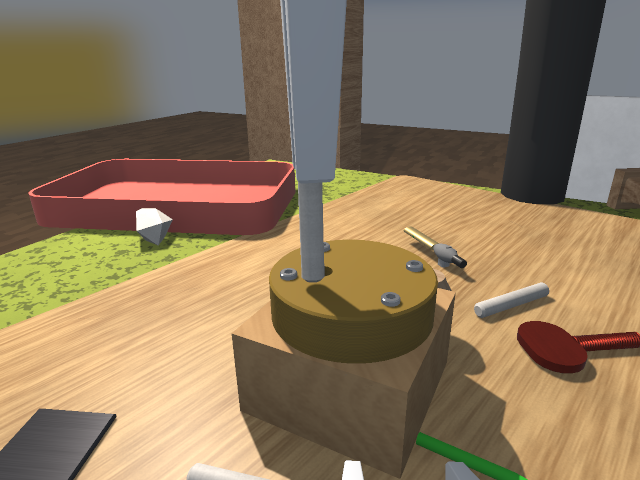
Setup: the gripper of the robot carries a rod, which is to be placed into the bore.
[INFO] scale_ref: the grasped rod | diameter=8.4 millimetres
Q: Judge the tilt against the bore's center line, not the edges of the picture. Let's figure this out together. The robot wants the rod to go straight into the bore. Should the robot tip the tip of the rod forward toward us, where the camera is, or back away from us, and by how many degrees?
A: Back away from us, 7 degrees.
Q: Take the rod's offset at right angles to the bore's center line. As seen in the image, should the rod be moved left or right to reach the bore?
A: Right
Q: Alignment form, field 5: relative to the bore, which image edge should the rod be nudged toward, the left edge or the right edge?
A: Right edge
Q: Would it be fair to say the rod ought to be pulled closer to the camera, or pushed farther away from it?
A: pushed
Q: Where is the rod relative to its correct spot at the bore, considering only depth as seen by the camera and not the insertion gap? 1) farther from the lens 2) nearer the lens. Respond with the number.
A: 2
